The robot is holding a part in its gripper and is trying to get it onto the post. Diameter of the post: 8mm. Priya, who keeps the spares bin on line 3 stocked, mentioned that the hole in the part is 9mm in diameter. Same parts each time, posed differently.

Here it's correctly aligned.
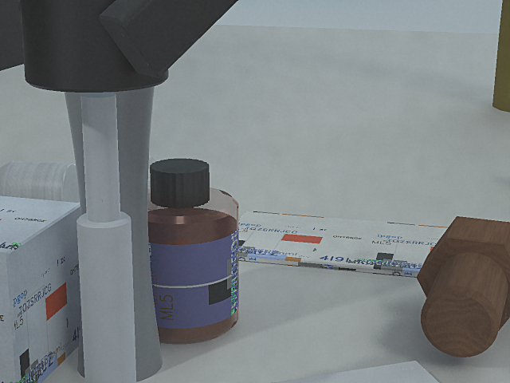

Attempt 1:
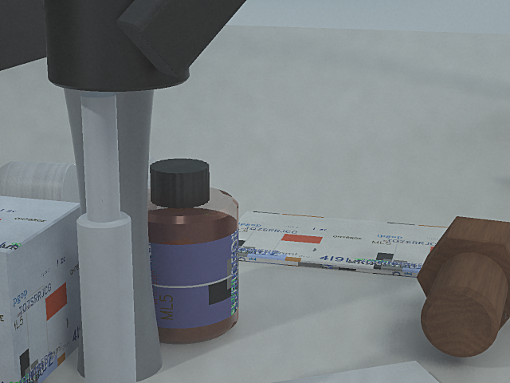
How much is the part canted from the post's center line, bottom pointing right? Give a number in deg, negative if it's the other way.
0.0
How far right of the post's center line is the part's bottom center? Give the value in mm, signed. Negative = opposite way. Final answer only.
5
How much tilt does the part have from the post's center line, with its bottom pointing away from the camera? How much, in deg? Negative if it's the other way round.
0.0
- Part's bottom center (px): (119, 80)

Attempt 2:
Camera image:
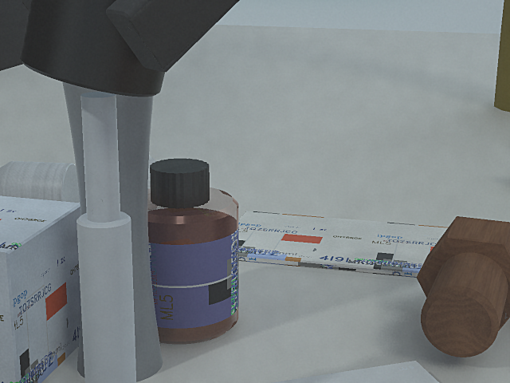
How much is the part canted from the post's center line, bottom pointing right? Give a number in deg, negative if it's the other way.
-14.7
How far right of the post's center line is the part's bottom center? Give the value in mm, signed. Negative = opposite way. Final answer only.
-2
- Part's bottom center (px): (90, 77)

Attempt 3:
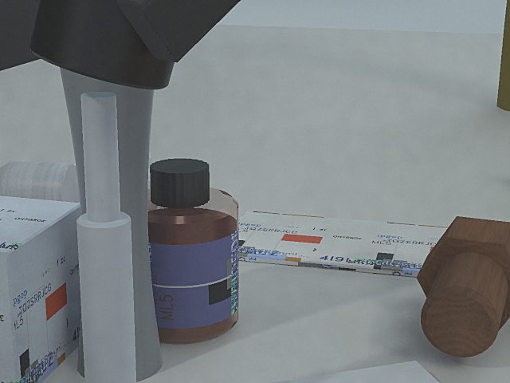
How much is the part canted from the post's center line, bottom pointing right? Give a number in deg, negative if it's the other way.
-16.5
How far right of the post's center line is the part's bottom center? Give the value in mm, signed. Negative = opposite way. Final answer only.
0
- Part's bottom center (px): (99, 68)
